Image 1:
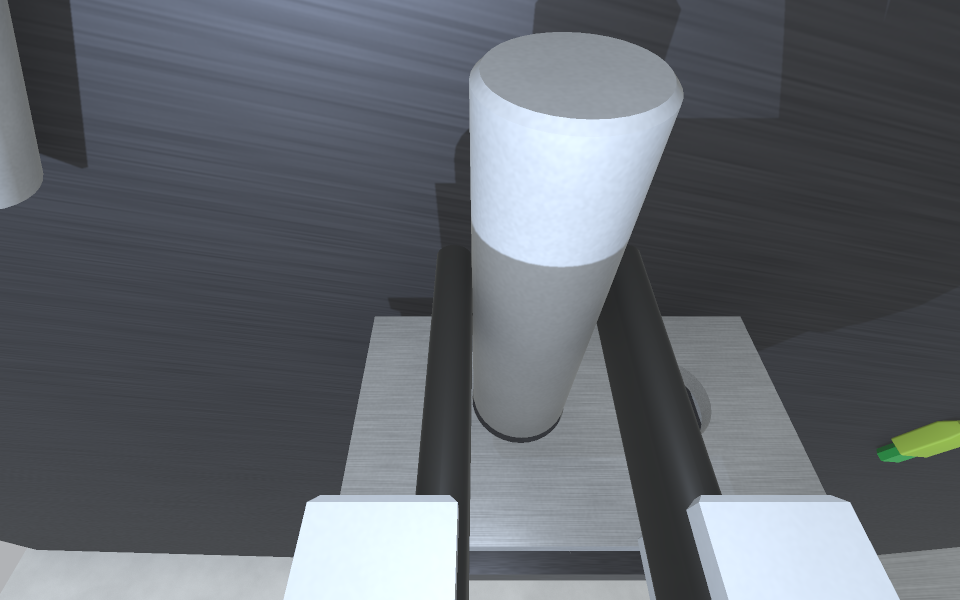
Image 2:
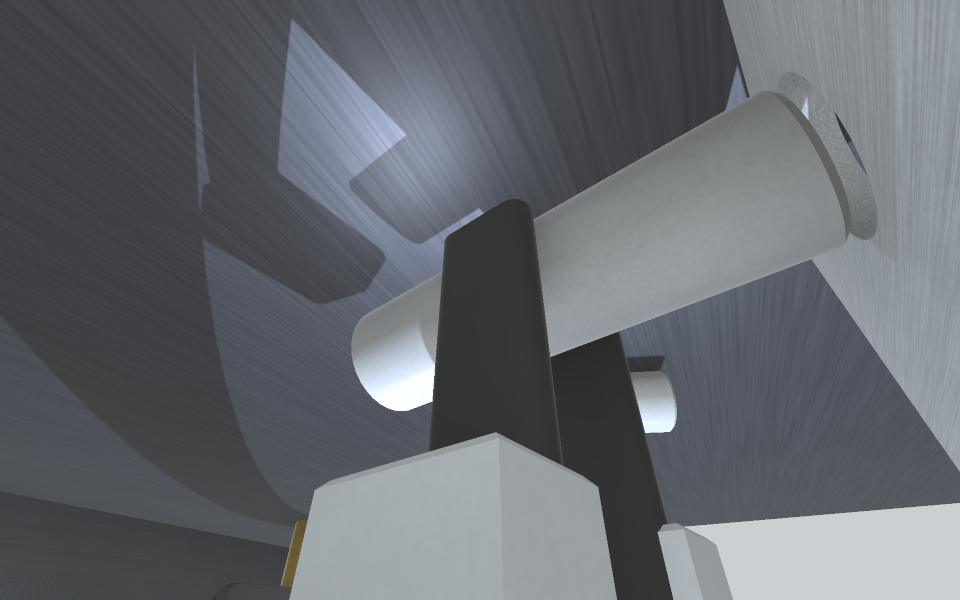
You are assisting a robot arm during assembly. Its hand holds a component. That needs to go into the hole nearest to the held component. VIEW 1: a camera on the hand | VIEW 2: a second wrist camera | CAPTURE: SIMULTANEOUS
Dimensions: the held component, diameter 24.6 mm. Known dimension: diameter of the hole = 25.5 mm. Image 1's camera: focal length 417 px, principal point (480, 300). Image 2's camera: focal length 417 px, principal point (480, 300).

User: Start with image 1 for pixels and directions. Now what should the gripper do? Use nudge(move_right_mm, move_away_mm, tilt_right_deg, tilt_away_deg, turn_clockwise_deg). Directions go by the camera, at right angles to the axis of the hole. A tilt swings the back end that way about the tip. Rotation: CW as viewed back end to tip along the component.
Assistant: nudge(-0.1, 0.2, 0, 0, 0)
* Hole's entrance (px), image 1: (517, 397)
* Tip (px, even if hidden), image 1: (518, 394)
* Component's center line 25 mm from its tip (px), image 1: (527, 346)
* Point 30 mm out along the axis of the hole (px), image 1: (527, 337)
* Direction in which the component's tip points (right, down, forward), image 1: [-0.01, 0.62, 0.78]
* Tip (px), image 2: (806, 165)
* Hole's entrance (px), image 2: (822, 157)
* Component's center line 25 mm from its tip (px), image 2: (634, 246)
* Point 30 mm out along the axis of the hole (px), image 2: (617, 253)
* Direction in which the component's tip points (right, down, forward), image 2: [0.79, -0.39, -0.47]
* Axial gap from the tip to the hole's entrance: 0.20 cm
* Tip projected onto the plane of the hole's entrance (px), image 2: (823, 158)
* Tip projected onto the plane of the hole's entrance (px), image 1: (518, 398)
